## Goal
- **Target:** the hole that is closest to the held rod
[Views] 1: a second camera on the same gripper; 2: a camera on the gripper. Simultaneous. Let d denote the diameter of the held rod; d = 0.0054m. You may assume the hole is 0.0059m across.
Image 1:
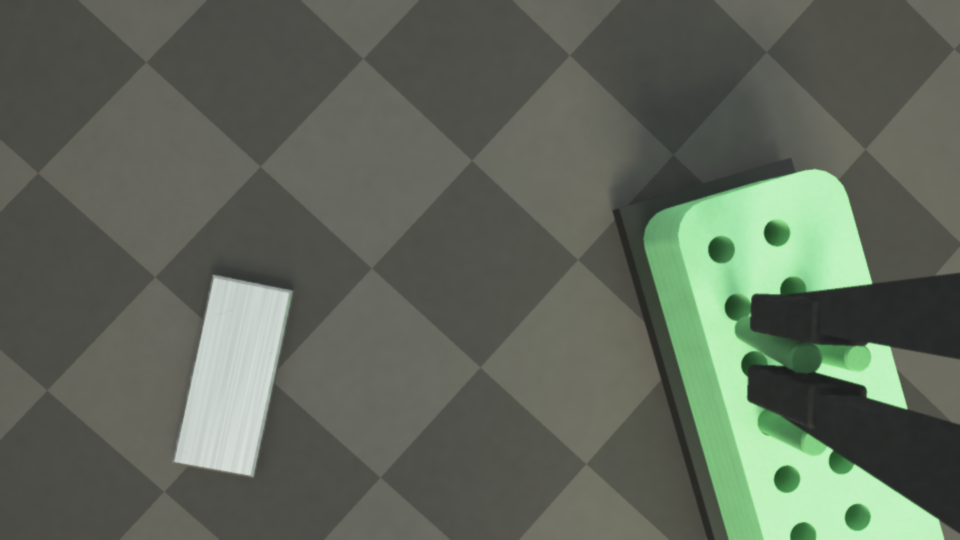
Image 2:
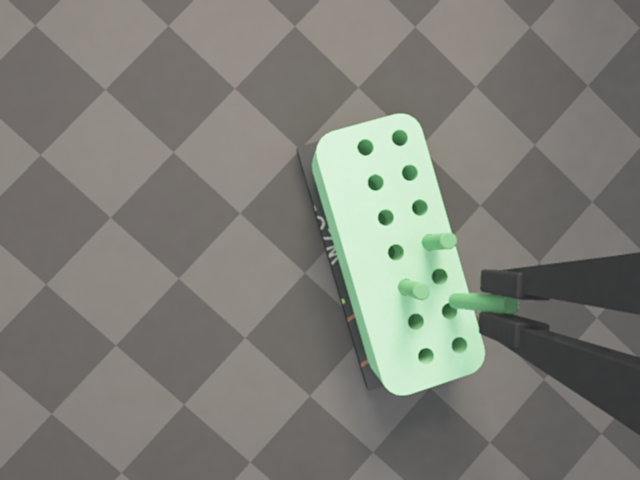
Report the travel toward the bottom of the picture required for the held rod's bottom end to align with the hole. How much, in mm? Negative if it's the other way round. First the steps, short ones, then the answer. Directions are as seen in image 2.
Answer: Tip at (455,300), hole at (449,311)
Gap along the axis ≈ 4.5 mm
Pushed straight in, it lands at (450,299)
Its miss has a component of 11.3 px toward the top of the picture
Scale that way ≈ 2.86 px/mm
Offset = 11.3 / 2.86 = 4.0 mm
=> 4.0
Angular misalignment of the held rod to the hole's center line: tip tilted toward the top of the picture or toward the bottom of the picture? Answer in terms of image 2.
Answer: Down
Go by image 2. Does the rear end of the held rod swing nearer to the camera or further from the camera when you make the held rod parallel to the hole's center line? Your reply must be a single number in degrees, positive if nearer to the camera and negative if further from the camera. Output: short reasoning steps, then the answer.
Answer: Tip at (455,300)
20 mm back along its center line: (490,303)
If it were straight, that would be at (482,308)
The difference has a component of 6.4 px further from the camera
At about 3.28 px/mm, that's 6.4 / 3.28 = 2.0 mm
Its rear end leans asin(2.0 / 20) = 6° that way, so its tip points nearer to the camera
=> 6
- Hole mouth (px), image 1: (737,307)
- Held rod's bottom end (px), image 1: (747,329)
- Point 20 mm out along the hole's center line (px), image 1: (786,314)
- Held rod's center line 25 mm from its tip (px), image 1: (795,353)
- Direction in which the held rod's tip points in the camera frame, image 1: [0.04, -0.07, 1.00]
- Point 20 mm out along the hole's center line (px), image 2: (474,320)
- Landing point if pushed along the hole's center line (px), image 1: (737,327)
